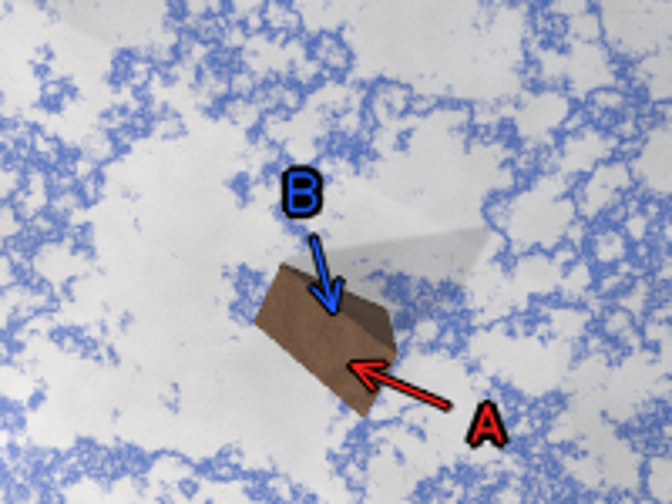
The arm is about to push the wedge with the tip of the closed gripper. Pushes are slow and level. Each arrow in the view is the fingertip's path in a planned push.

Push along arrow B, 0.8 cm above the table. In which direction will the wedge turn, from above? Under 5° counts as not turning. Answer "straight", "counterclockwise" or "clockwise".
counterclockwise
